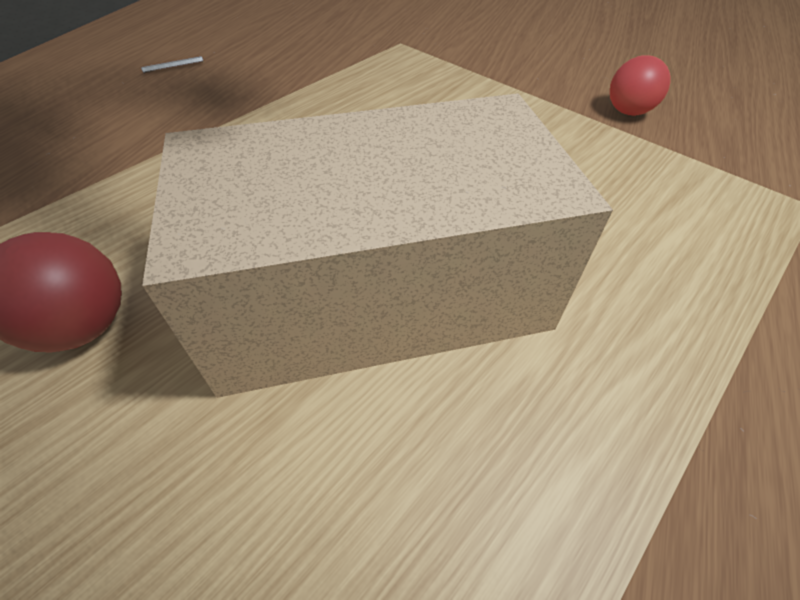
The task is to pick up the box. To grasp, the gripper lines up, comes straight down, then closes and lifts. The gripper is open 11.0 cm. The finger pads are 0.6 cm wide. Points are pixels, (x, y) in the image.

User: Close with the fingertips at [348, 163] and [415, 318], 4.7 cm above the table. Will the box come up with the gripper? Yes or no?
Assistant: Yes
